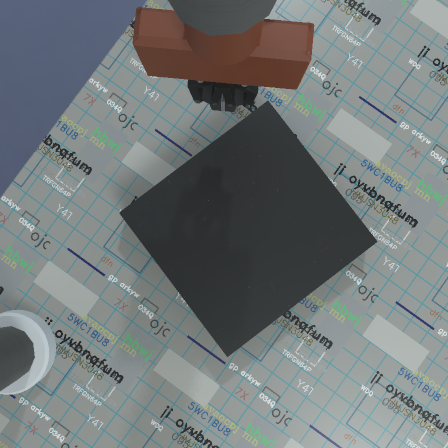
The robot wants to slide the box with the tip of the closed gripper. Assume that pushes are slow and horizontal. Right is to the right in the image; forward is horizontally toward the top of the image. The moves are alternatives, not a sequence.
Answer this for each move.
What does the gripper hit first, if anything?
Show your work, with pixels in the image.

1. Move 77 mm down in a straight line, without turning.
Path of the gripper's tip: (223, 101) to (224, 125)
Height above the table: 89 mm to 12 mm
After 55 mm, a finger hits the box at (230, 128).
Answer: The box

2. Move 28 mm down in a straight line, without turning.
Path of the gripper's tip: (223, 101) to (223, 111)
Height above the table: 89 mm to 61 mm
Nothing is in the way.
Answer: Nothing

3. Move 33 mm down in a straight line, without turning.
Path of the gripper's tip: (223, 101) to (223, 113)
Height above the table: 89 mm to 56 mm
Nothing is in the way.
Answer: Nothing

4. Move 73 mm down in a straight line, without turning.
Path of the gripper's tip: (223, 101) to (224, 124)
Height above the table: 89 mm to 16 mm
After 55 mm, a finger hits the box at (230, 128).
Answer: The box

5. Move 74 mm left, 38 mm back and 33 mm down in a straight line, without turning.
Path of the gripper's tip: (223, 101) to (151, 149)
Height above the table: 89 mm to 56 mm
Nothing is in the way.
Answer: Nothing
